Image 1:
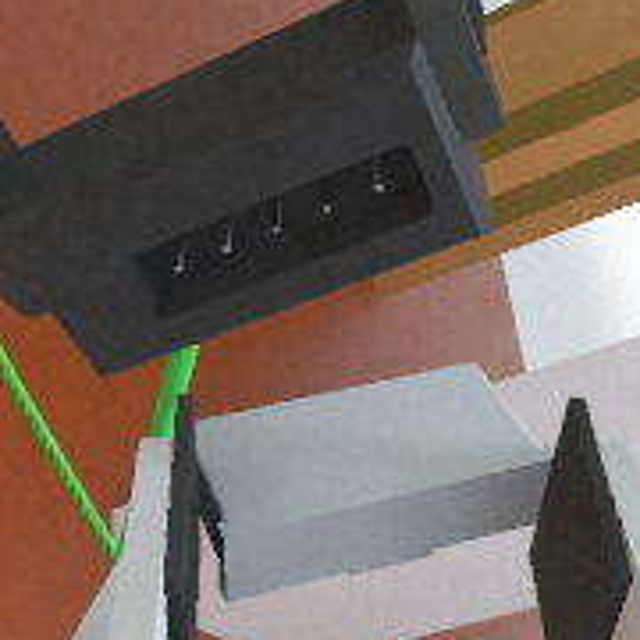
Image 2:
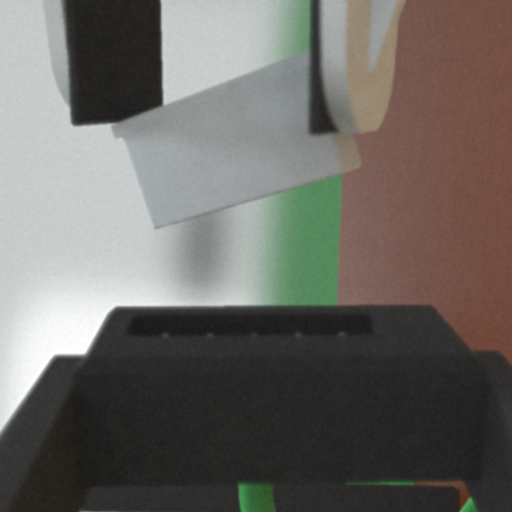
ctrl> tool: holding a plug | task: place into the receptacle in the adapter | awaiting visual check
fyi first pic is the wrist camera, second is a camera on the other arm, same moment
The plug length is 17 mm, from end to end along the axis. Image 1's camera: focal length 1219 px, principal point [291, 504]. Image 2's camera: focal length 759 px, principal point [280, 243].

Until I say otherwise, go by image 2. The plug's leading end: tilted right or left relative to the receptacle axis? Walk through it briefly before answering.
Leading end at [254, 198]
10 mm back along its center line: [233, 134]
If it were straight, that would be at [254, 131]
The difference has a component of 21.0 px left
At about 6.78 px/mm, that's 21.0 / 6.78 = 3.1 mm
Its tail end leans asin(3.1 / 10) = 18° that way, so its leading end points right
Final answer: right
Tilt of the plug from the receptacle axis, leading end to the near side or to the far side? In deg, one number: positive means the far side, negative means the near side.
-6
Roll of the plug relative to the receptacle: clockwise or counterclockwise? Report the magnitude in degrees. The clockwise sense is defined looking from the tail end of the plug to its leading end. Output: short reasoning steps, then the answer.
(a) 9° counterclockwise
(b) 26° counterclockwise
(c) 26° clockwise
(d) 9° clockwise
Across its leading end, its midline runs from [165, 225] to [354, 169]
Matched to the receptacle, that would run from [149, 232] to [359, 165]
So it's rolled about 26° clockwise
Final answer: c
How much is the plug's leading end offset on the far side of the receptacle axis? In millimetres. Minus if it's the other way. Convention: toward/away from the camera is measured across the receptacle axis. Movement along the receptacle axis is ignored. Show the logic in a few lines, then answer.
Image 2: leading end at [254, 198], receptacle at [254, 324]
Image 1: leading end at [331, 420], receptacle at [275, 237]
Let g be the gap along the axis, d the offset away from image 2's camera, and s the offset to the right in image 2
s ≈ 0.0 mm
In image 2 it looks 18.7 mm out along the axis: 0.95 g + 0.31 d = 18.7
In image 1 it looks 19.1 mm out along the axis: 0.57 g + 0.75 d + 0.33 s = 19.1
Solving: g = 15.1 mm, d = 14.0 mm
Final answer: 14.0
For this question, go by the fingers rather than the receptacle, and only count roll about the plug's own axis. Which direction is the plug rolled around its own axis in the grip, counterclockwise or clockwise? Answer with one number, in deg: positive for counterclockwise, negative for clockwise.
0
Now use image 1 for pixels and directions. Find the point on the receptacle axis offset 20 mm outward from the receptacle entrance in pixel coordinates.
[276, 358]
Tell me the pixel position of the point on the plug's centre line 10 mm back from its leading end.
[367, 482]
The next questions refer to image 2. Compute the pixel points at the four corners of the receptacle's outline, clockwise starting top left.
[133, 314], [371, 313], [383, 334], [123, 336]
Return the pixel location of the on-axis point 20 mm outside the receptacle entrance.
[254, 177]
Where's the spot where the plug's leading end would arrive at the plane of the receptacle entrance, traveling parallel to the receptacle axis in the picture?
[253, 295]
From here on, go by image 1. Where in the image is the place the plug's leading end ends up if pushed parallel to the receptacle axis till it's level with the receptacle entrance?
[326, 331]
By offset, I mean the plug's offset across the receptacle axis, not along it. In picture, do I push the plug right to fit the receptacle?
No
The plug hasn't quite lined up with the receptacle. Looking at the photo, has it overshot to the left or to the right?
It has overshot to the right.
